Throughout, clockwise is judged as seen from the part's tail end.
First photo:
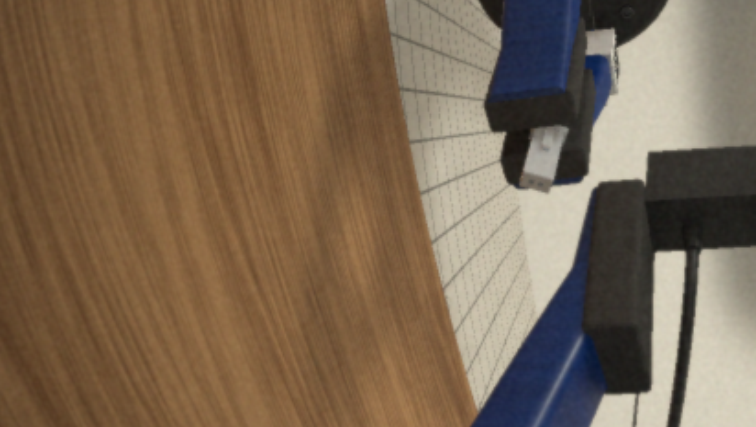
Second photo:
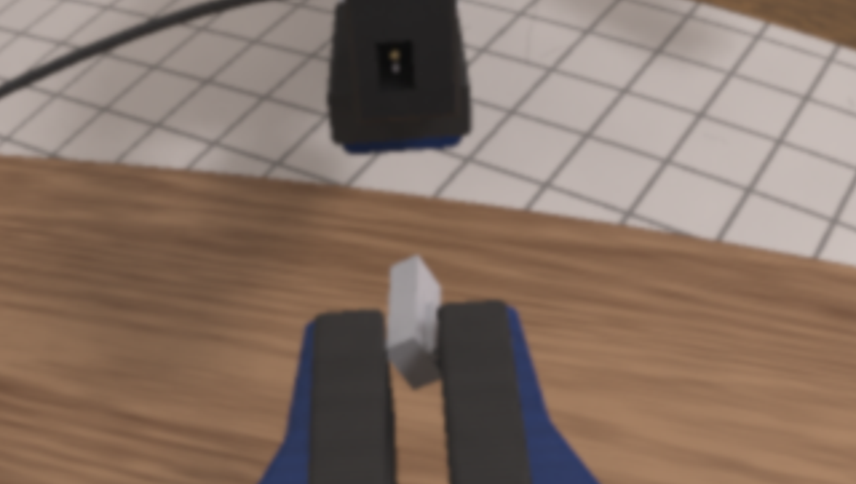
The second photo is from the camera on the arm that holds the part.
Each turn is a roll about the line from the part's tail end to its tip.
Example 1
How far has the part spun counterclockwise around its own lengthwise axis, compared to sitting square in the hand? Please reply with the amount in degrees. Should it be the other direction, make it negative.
26
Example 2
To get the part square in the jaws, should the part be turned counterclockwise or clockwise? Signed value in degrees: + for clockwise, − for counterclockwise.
26
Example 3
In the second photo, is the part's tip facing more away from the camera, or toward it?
Away
